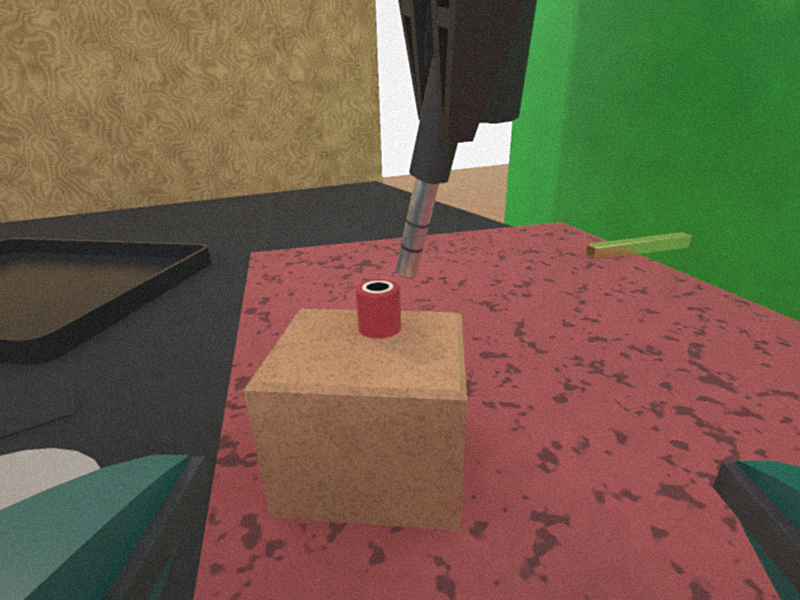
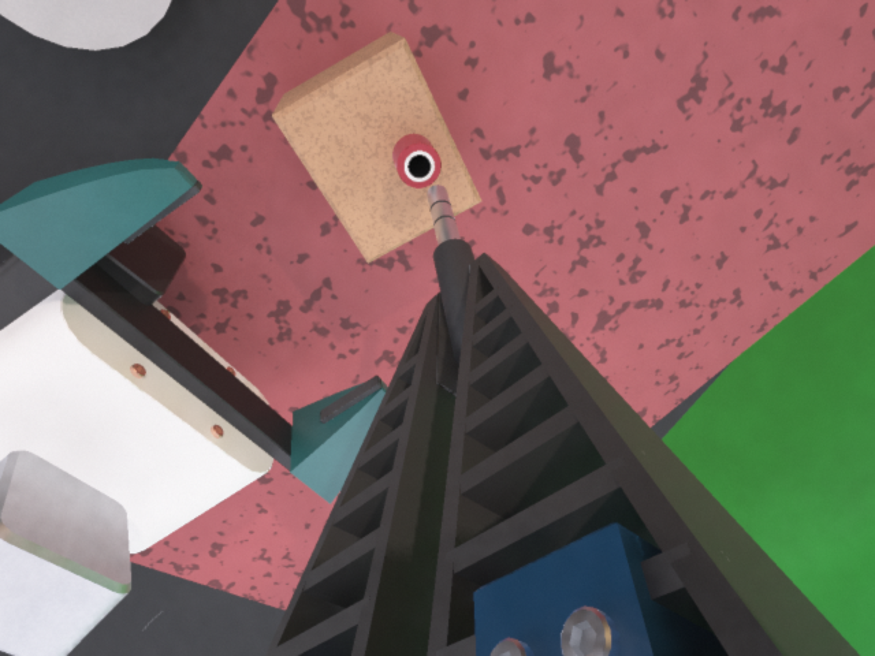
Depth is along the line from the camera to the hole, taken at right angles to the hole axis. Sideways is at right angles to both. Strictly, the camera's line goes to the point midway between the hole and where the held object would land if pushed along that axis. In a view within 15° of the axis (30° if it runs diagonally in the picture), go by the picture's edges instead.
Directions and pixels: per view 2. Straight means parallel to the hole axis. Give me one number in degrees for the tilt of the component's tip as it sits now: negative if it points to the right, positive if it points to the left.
-8°
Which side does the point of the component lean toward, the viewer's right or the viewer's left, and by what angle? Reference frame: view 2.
The viewer's right, 8°
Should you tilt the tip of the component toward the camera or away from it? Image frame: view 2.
away
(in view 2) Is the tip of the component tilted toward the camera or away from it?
toward
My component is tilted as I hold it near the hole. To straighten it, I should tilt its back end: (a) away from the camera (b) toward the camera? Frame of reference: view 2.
b
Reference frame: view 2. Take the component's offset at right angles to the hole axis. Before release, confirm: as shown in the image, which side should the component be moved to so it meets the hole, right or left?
Left
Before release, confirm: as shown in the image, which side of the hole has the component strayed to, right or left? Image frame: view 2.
Right
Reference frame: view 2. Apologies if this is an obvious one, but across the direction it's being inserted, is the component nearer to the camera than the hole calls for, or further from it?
further
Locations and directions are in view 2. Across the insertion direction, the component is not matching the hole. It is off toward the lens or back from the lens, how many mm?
Back from the lens, 8 mm.
